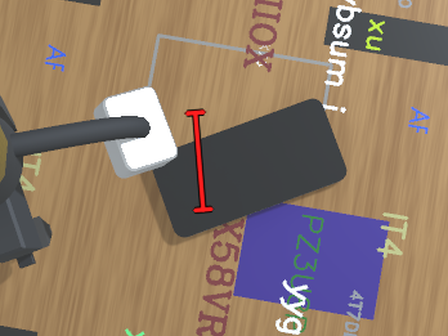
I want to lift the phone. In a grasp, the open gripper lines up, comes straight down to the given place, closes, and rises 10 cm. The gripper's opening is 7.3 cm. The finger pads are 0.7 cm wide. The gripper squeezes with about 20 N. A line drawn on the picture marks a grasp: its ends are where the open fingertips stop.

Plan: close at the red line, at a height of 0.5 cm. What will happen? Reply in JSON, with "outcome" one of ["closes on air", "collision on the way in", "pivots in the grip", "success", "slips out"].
{"outcome": "collision on the way in"}
